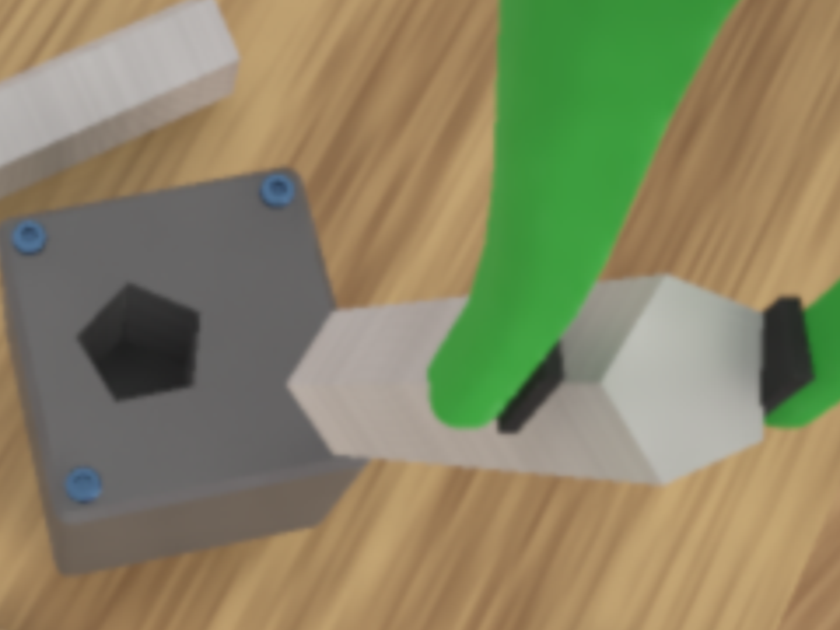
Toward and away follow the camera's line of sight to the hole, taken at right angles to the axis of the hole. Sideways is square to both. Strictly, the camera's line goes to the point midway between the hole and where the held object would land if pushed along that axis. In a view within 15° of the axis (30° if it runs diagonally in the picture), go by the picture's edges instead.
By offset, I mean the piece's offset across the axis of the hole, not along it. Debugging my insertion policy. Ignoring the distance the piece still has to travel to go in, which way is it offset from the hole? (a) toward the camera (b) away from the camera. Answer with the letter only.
a
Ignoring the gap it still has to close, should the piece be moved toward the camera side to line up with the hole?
No
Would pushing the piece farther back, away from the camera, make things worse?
No
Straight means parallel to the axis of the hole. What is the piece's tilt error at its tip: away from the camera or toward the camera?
The tip is off by 12° away from the camera.
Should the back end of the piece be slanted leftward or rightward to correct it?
It should be slanted leftward.
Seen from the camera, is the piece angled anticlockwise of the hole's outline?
Yes
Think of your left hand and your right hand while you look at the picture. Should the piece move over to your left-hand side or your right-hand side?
It should move over to the left-hand side.
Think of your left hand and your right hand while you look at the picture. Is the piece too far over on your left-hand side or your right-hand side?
It's too far over on the right-hand side.
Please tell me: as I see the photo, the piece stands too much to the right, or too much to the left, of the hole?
Too much to the right
